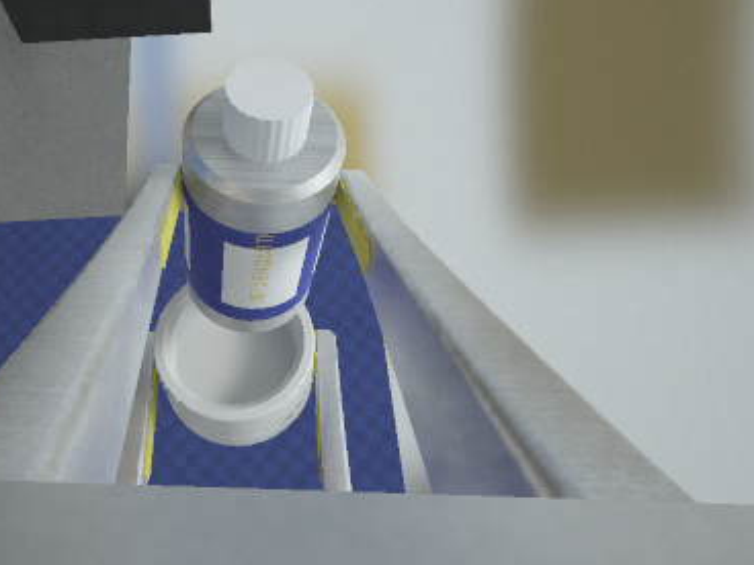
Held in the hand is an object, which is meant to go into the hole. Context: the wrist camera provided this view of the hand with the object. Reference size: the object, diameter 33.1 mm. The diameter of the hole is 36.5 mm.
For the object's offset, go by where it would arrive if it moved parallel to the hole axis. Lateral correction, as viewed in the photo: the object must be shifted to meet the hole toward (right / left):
Left

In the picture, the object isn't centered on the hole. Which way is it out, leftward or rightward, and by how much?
Rightward, 6.4 mm

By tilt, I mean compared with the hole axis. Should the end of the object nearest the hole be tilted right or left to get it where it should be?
right

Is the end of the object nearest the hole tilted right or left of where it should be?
left

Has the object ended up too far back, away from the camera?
Yes
